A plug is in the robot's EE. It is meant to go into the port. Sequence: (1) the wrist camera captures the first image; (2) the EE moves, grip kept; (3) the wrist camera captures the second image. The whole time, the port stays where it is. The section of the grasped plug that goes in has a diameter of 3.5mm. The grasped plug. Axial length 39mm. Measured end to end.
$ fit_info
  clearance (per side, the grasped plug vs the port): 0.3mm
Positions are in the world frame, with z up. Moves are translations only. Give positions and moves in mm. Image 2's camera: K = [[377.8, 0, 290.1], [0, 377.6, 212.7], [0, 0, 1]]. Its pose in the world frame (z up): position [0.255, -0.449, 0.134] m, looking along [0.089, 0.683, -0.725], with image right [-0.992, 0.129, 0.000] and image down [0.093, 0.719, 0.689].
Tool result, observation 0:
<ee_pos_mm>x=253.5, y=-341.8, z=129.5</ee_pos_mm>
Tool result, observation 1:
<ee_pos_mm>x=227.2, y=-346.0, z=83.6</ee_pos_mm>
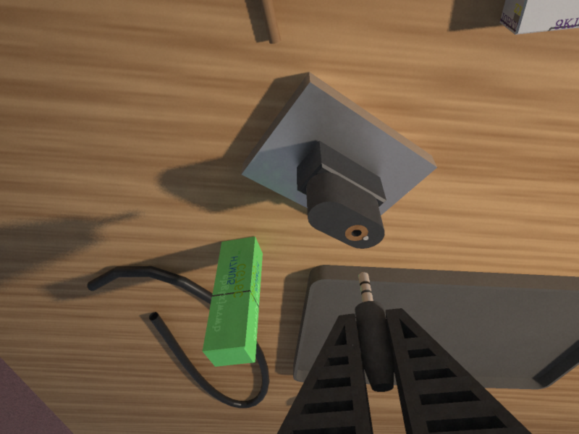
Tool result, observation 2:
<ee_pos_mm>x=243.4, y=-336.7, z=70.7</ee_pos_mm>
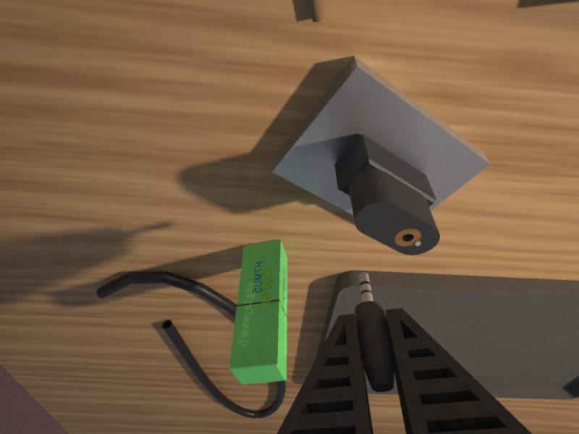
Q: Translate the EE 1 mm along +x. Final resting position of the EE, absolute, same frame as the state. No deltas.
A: x=244.4, y=-336.7, z=70.7
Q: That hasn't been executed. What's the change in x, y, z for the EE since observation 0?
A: x=-10.1, y=5.1, z=-58.8
